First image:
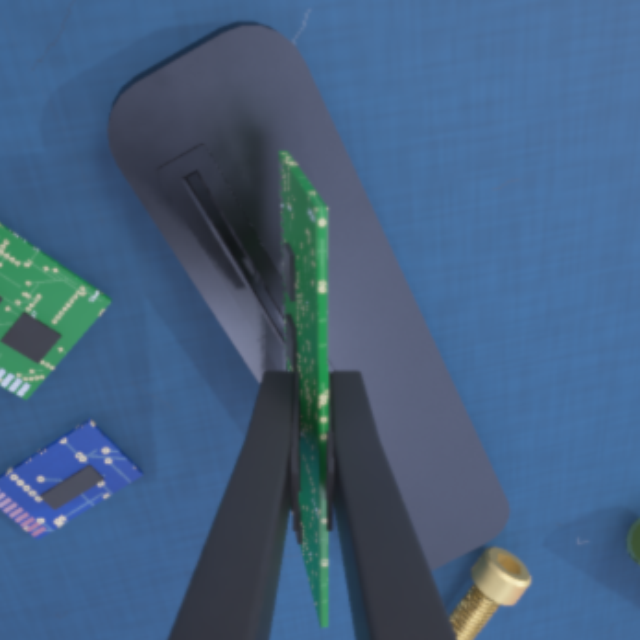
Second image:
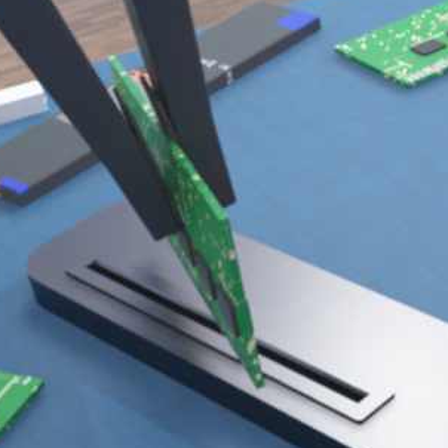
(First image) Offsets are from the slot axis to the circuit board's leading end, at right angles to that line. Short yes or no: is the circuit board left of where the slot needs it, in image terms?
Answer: Yes

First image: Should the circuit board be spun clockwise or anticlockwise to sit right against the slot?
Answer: anticlockwise

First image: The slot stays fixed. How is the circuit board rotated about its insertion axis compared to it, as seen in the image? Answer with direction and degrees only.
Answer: clockwise 26 degrees

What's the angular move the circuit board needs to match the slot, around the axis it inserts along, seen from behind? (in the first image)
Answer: 26 degrees counterclockwise

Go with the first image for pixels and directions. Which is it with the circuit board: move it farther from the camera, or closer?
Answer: Move it farther from the camera, 3 mm.

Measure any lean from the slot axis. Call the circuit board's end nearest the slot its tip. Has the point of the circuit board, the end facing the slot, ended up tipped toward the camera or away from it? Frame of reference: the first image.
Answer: Away from it
